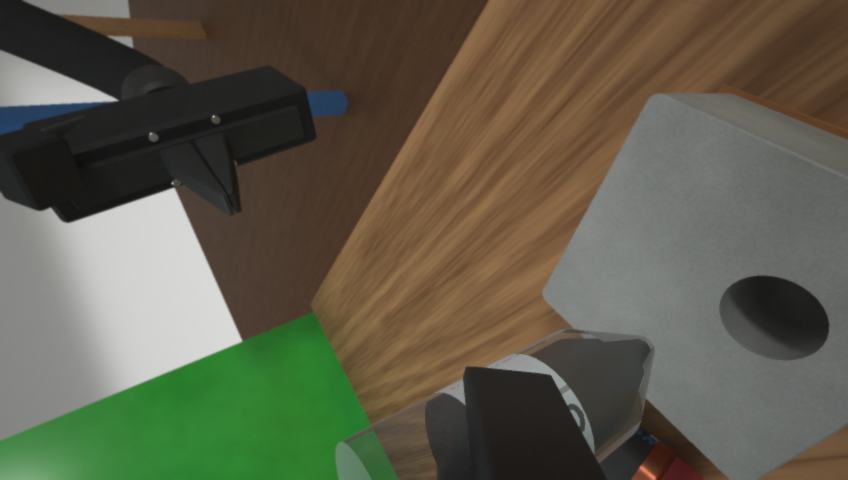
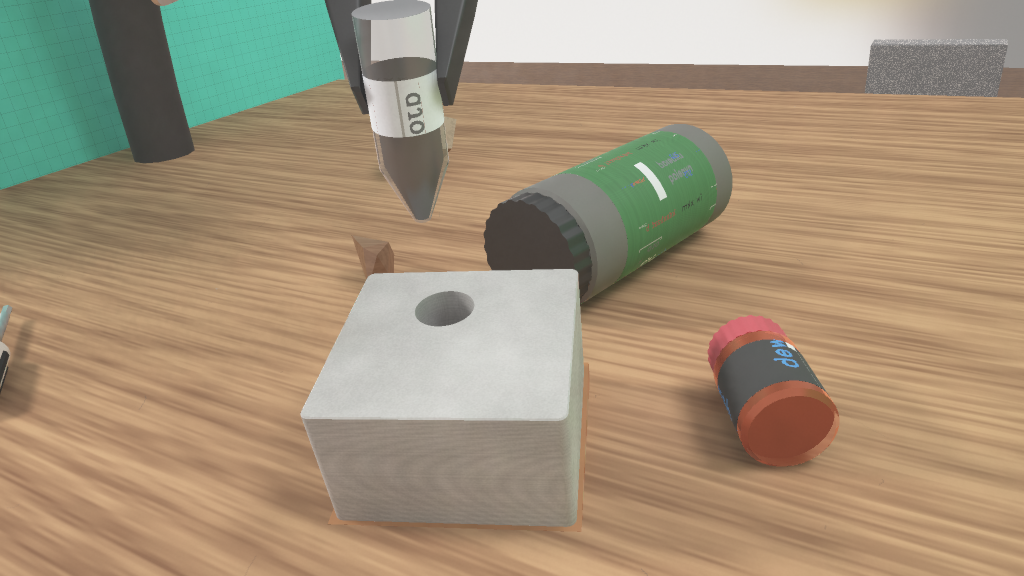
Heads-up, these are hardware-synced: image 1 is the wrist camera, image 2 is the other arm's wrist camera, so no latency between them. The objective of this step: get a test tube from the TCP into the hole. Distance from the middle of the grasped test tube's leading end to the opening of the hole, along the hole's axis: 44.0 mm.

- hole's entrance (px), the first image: (769, 317)
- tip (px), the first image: (642, 347)
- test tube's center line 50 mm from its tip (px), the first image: (464, 462)
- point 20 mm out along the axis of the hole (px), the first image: (738, 343)
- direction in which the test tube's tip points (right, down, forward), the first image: [0.83, -0.22, 0.52]
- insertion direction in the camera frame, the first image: [0.82, -0.19, 0.54]
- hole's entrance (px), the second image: (444, 308)
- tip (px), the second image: (422, 218)
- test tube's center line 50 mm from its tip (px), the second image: (400, 67)
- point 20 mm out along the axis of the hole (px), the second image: (436, 263)
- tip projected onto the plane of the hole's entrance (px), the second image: (443, 325)
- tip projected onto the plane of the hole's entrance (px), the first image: (726, 294)
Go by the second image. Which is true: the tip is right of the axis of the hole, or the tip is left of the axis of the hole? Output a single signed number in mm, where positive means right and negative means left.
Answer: -1.7
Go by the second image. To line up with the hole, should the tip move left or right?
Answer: right
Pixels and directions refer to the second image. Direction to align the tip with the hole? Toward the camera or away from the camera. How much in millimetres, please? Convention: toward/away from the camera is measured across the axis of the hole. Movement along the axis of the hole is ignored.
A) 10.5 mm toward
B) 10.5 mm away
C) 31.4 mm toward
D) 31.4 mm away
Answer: B
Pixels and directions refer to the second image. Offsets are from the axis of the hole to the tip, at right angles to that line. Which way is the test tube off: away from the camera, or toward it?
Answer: toward
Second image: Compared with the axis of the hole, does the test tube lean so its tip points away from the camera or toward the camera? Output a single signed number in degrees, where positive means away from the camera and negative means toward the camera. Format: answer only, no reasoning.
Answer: 1
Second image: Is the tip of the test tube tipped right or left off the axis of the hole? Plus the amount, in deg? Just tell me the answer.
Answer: left, 2°
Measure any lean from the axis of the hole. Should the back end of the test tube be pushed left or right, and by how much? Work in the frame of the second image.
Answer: Left, 2°
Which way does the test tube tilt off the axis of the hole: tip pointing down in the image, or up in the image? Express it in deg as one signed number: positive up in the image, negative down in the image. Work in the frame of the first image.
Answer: 2
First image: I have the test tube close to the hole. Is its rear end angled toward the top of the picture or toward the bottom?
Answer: Bottom
